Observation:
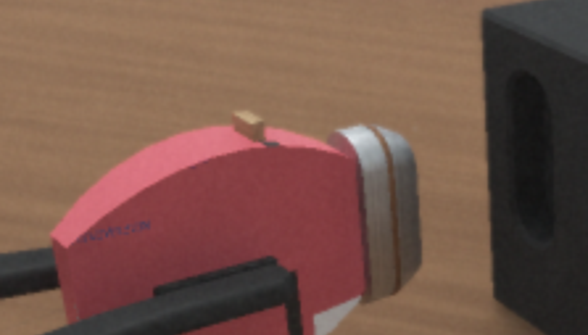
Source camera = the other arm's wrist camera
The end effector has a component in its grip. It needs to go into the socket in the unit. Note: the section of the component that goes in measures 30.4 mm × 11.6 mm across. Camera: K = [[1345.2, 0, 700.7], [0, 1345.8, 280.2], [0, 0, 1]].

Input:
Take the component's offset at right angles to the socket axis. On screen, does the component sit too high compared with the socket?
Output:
No
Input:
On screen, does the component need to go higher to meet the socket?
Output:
Yes
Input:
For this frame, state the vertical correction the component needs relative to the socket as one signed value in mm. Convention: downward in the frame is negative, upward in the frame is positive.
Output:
+1.5 mm
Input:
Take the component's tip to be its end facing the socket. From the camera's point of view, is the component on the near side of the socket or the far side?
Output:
The far side.
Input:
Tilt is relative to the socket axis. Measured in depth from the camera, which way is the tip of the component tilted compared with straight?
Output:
Away from the camera
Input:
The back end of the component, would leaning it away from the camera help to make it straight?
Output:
Yes
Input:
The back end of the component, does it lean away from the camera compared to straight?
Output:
No
